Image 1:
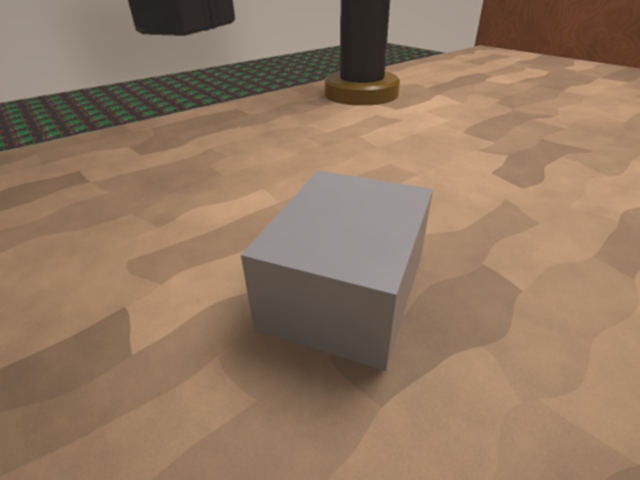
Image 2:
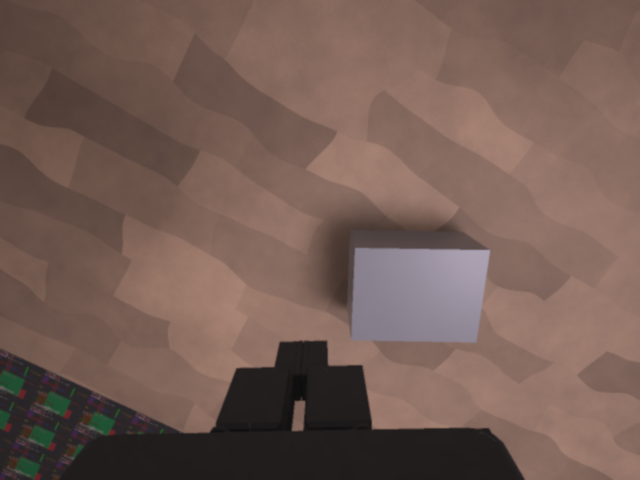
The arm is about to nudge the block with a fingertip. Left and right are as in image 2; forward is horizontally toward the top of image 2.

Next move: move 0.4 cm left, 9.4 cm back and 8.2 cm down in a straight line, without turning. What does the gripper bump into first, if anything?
Nothing
